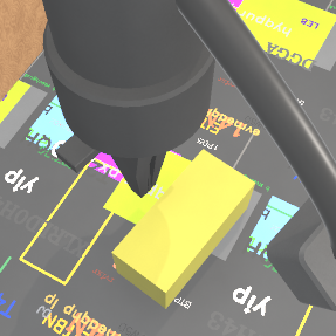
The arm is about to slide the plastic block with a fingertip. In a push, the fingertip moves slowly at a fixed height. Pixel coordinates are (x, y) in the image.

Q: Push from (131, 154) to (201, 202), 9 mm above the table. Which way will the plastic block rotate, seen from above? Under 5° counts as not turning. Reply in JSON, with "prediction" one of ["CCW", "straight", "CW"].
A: {"prediction": "CW"}
